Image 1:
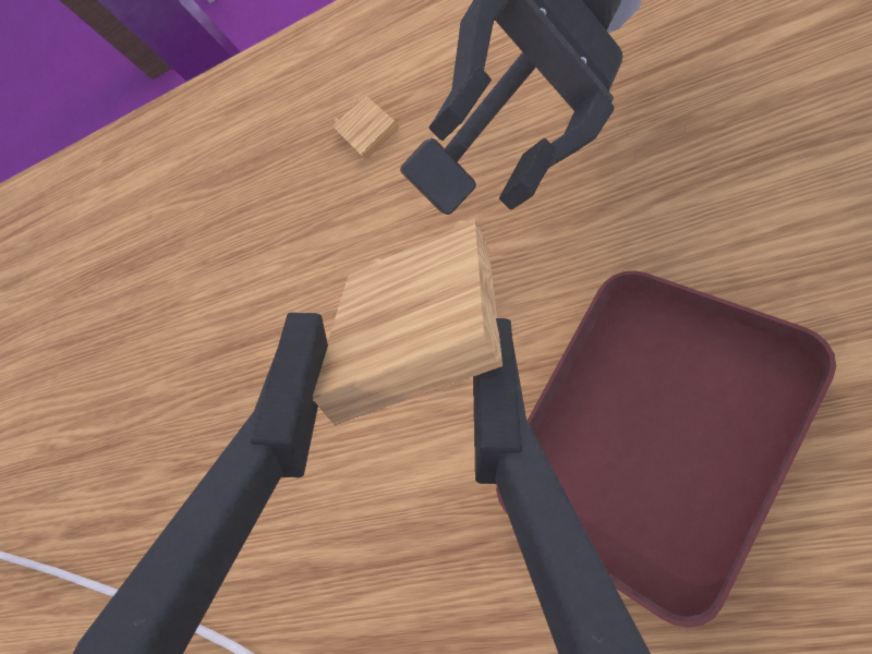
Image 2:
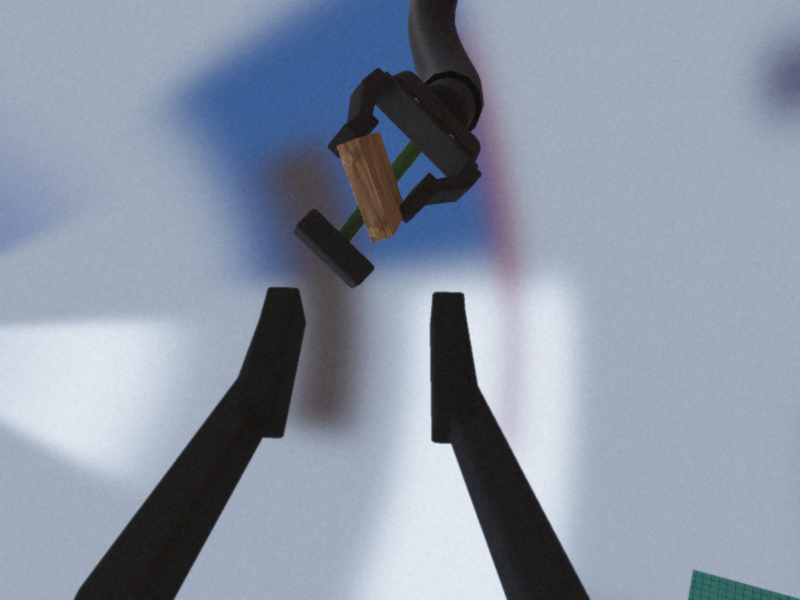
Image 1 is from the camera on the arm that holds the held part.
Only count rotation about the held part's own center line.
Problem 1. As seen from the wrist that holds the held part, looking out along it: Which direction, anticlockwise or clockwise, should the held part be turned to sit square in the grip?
Clockwise
